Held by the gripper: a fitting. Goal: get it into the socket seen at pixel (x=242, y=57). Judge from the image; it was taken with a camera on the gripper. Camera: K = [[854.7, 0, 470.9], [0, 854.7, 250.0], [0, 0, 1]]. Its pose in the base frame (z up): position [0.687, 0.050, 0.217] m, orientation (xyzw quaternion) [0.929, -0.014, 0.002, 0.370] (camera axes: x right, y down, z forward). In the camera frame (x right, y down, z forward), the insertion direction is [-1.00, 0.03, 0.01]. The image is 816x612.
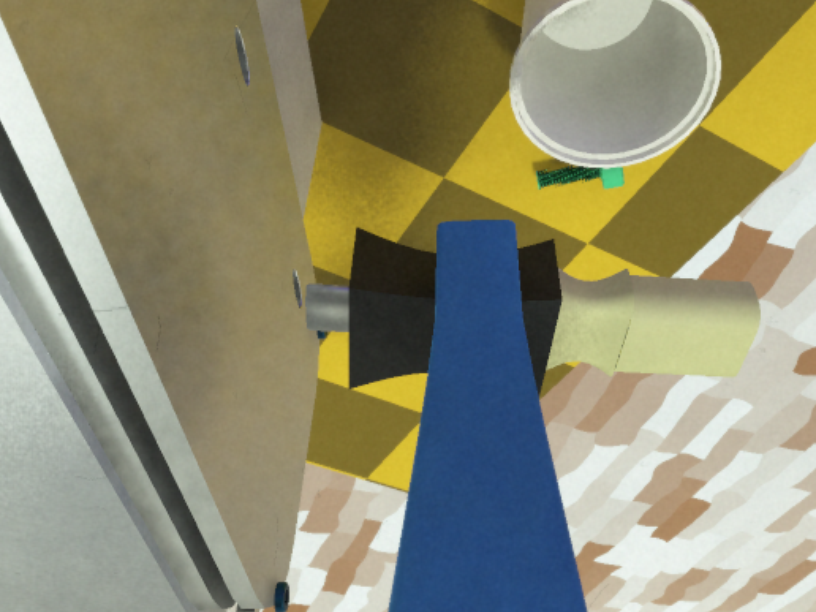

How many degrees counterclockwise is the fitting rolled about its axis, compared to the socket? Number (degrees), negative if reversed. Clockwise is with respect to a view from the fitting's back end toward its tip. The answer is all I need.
-1
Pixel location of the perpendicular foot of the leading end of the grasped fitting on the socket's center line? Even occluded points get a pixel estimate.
(302, 55)
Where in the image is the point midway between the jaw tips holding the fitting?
(478, 297)
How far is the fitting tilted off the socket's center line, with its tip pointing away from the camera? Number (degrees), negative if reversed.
-4
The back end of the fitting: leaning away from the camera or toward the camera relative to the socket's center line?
away
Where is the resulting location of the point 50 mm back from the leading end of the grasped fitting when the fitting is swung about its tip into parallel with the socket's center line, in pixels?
(661, 297)
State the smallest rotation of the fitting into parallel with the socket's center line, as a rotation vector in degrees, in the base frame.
[0, 0, 7]
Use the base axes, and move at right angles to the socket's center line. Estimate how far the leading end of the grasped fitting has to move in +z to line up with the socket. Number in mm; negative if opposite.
-26.1
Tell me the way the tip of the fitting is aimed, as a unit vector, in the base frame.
[-0.99, 0.12, 0.00]
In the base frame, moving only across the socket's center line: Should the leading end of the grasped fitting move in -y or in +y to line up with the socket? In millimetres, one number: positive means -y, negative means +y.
-24.9
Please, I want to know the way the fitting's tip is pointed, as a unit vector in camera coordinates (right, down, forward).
[-1.00, -0.06, -0.08]
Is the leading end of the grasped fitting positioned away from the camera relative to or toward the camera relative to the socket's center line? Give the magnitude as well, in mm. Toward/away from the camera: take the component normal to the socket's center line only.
toward, 5.0 mm
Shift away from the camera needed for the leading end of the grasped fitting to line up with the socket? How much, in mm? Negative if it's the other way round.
5.0
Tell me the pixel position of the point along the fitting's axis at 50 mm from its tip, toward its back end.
(653, 325)
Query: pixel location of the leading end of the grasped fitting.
(307, 307)
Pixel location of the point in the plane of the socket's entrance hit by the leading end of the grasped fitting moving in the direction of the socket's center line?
(246, 308)
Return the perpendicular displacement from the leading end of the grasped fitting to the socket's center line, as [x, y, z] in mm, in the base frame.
[0.0, 24.9, -26.1]
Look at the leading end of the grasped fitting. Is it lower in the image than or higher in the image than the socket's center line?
lower
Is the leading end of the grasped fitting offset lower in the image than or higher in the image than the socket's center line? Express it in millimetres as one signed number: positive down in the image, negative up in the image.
35.8
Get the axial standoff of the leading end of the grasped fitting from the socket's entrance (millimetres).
8.6 mm
